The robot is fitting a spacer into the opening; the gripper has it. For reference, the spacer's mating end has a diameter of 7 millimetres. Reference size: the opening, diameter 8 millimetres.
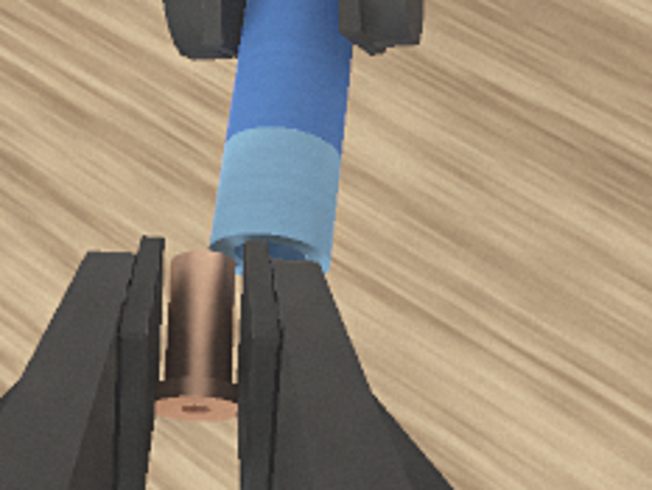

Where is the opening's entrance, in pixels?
(269, 259)
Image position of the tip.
(203, 263)
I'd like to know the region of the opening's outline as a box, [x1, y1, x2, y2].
[233, 244, 305, 273]
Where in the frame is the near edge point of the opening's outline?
(272, 245)
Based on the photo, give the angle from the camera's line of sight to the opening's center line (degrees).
67 degrees
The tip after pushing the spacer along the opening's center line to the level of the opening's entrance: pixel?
(206, 244)
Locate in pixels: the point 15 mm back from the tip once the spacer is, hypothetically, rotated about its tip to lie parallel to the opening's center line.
(182, 397)
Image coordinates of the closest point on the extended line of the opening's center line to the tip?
(266, 278)
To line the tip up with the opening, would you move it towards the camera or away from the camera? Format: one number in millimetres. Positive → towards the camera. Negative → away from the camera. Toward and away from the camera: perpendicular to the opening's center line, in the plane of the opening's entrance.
-2
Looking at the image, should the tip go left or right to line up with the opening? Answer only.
right
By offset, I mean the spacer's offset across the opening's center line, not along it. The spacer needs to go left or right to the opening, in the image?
Right
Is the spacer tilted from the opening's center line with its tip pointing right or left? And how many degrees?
left, 6 degrees
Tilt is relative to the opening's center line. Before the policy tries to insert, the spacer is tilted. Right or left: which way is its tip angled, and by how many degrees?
Left, 6 degrees
